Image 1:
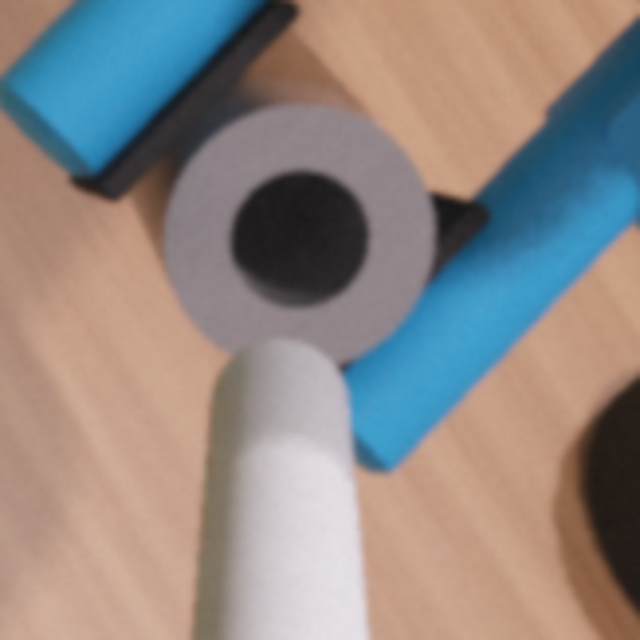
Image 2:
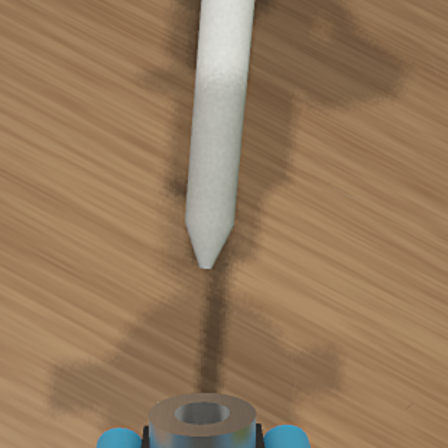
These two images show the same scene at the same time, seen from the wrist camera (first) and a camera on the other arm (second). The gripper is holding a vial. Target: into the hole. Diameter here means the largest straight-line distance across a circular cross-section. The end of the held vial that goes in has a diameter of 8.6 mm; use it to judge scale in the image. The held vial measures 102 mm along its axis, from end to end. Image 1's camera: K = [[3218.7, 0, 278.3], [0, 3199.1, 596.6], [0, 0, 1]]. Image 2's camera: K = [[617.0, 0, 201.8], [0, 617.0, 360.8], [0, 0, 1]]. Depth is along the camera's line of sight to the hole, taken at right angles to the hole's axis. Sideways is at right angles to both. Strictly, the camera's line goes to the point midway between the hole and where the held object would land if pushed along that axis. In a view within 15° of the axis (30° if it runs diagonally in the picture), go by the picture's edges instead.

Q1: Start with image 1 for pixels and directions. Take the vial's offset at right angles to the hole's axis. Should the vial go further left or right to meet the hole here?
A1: right

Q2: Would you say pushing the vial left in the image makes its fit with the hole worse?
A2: Yes

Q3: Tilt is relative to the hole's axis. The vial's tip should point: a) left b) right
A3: a

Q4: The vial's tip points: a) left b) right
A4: b

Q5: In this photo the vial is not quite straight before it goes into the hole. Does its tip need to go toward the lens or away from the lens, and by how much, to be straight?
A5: Toward the lens, 5°
